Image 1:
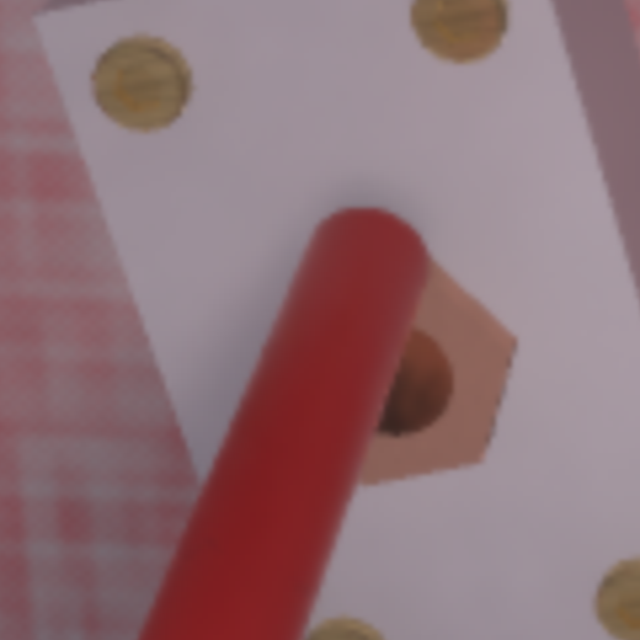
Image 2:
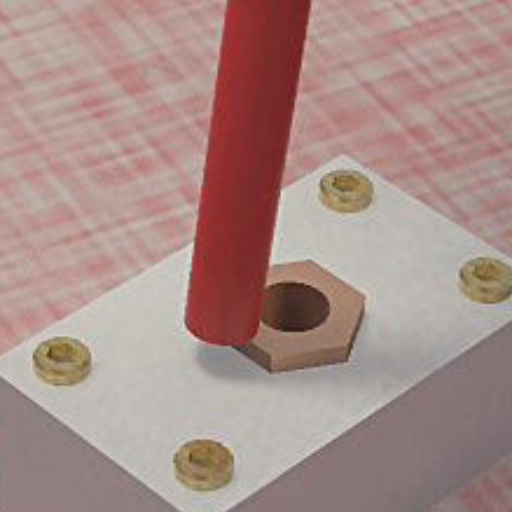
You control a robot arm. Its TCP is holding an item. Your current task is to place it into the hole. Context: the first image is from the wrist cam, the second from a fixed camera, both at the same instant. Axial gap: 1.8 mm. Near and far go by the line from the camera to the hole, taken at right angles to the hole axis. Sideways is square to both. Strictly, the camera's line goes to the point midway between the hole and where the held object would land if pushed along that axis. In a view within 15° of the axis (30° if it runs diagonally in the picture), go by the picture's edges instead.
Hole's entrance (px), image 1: [390, 378]
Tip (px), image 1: [368, 261]
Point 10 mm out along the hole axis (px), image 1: [357, 445]
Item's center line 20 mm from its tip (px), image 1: [303, 428]
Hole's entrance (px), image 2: [291, 306]
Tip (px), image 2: [221, 322]
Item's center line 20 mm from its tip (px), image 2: [246, 153]
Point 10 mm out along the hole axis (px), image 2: [297, 229]
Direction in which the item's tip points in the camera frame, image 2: [-0.12, 0.72, 0.68]
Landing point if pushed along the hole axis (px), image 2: [220, 336]
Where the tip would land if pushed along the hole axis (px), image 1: [374, 250]
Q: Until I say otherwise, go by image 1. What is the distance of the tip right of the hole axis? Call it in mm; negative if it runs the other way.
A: -4.6
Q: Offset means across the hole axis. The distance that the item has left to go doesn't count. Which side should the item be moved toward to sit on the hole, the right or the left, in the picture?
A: right
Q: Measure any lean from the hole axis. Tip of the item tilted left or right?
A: Left
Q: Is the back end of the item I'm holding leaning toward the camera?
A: No.
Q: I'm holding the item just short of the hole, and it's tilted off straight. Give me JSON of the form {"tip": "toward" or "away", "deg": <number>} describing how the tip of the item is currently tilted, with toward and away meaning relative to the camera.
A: {"tip": "toward", "deg": 5}
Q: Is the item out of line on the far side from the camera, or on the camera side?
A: On the camera side, 7.5 mm.
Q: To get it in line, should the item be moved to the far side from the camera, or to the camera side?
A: To the far side from the camera, 7.5 mm.
